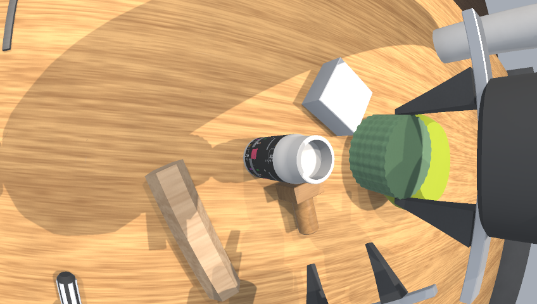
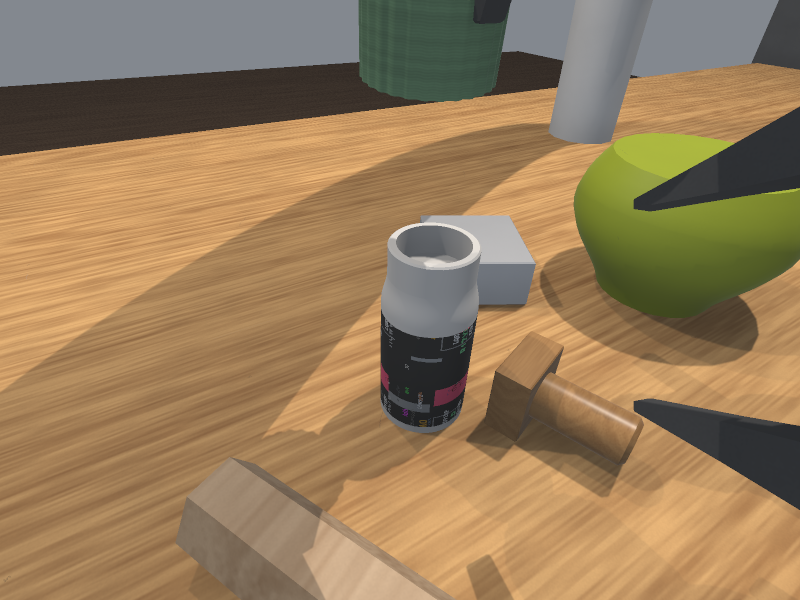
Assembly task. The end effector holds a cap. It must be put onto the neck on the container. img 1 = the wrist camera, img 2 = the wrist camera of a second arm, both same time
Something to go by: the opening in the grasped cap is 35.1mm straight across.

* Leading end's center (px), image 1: x=376, y=152
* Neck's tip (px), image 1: x=317, y=159
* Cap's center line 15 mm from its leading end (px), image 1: x=398, y=155
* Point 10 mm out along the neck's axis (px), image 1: x=326, y=160
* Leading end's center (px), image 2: x=427, y=76
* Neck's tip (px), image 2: x=434, y=243
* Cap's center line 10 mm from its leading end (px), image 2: x=430, y=38
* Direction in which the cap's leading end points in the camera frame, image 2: [-0.05, 0.73, 0.68]
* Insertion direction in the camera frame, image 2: [-0.03, 0.81, 0.59]
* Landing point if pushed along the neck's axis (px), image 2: x=417, y=239
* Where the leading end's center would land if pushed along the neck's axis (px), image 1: x=313, y=152
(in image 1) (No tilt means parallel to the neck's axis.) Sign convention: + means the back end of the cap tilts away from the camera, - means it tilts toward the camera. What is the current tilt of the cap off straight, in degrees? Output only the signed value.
-3
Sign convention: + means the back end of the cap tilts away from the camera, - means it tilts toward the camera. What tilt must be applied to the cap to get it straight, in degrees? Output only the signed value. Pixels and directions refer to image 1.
+3
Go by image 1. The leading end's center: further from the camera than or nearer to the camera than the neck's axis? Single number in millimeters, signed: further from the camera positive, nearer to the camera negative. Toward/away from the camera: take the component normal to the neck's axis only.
-3.7
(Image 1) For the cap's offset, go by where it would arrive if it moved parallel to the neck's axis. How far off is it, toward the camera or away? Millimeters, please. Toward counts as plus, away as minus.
+3.7 mm
